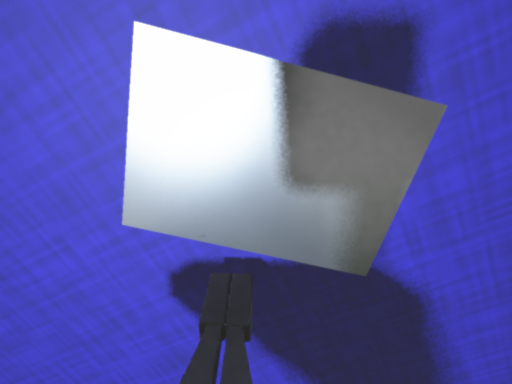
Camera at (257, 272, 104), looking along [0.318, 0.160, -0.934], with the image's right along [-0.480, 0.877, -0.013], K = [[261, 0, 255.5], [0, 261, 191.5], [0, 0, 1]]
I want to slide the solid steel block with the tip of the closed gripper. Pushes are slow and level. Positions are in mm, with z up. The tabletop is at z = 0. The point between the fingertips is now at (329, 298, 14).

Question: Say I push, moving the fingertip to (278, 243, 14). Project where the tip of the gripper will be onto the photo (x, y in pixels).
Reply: (152, 106)

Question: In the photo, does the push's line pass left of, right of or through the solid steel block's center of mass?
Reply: Left of it

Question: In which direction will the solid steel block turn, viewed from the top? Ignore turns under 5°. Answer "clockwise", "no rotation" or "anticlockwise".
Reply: clockwise
